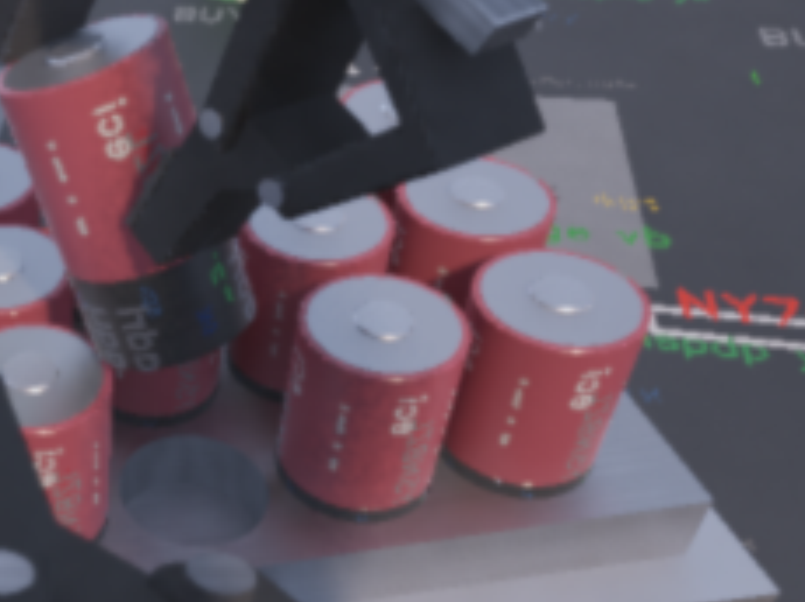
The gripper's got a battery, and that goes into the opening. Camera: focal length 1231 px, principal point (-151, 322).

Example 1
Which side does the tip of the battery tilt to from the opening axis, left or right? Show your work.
Tip at (174, 324)
50 mm back along its center line: (96, 106)
If it were straight, that would be at (189, 115)
The difference has a component of 95.6 px left
At about 5.58 px/mm, that's 95.6 / 5.58 = 17.1 mm
Its back end leans asin(17.1 / 50) = 20° that way, so its tip points right
So: Right
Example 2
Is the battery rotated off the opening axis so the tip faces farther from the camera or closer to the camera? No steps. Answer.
Closer
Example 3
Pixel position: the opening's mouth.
(192, 488)
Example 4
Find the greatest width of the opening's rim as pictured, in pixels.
152 px
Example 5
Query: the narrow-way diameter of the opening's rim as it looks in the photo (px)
110 px
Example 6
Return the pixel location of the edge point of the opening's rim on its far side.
(196, 436)
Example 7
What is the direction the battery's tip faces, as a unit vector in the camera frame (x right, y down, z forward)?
[0.40, 0.83, 0.40]
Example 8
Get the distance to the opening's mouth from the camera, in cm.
29.6 cm
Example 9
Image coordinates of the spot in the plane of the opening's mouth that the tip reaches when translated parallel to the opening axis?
(162, 485)
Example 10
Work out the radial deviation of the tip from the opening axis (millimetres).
6.8 mm
